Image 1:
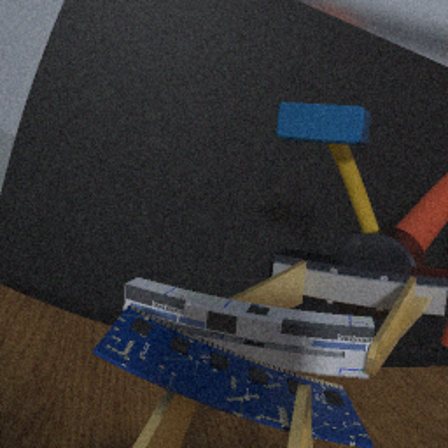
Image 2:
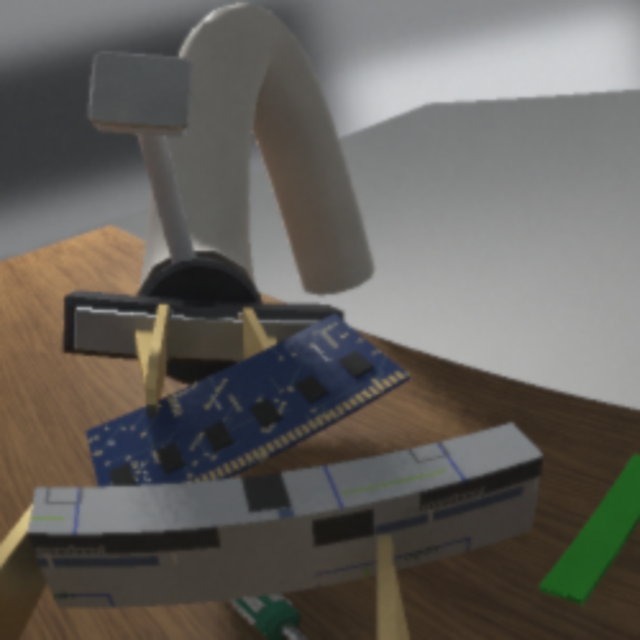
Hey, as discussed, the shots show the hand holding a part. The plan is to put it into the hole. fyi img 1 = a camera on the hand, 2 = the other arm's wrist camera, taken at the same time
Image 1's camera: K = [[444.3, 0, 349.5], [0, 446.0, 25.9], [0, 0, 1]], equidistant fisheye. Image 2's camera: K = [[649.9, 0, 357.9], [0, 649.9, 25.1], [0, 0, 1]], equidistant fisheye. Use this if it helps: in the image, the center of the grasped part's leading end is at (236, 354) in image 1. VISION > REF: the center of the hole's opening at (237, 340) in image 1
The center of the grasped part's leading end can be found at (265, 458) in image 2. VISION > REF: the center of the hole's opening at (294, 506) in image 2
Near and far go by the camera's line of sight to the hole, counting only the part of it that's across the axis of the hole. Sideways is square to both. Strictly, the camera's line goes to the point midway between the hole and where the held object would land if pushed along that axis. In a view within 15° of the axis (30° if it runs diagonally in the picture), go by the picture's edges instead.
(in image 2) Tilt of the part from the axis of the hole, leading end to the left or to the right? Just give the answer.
right

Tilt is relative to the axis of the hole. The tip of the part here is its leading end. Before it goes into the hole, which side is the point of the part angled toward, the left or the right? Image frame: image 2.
It's angled toward the right.

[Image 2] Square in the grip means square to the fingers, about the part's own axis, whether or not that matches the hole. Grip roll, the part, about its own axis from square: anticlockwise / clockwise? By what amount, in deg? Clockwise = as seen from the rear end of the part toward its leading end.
clockwise, 24.6°

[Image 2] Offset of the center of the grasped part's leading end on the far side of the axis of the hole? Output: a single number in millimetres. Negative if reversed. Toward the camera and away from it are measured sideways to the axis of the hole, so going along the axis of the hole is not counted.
-1.9

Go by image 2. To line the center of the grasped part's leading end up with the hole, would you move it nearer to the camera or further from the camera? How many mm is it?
further, 1.9 mm

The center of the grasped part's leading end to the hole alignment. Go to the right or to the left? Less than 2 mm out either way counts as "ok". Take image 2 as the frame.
right

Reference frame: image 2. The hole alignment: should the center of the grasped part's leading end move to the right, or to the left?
right

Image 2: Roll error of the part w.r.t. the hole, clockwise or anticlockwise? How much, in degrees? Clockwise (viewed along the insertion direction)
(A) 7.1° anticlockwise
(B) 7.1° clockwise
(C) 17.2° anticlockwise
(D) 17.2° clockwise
D
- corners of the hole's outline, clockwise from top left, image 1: (139, 312), (343, 351), (343, 357), (139, 319)
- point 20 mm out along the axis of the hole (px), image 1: (226, 357)
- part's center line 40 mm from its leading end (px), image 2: (217, 382)
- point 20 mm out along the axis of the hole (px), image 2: (277, 455)
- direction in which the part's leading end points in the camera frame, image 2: [0.47, 0.00, -0.88]
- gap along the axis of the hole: 17.6 mm
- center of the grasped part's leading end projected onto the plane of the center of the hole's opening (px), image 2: (278, 504)
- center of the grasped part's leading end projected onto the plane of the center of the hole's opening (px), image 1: (245, 338)

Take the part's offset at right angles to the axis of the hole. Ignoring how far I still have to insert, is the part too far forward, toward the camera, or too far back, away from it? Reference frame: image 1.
It's too far forward.

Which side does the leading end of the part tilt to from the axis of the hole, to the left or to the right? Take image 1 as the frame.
left

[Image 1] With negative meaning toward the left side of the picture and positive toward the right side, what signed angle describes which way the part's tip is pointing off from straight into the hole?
-10.8°
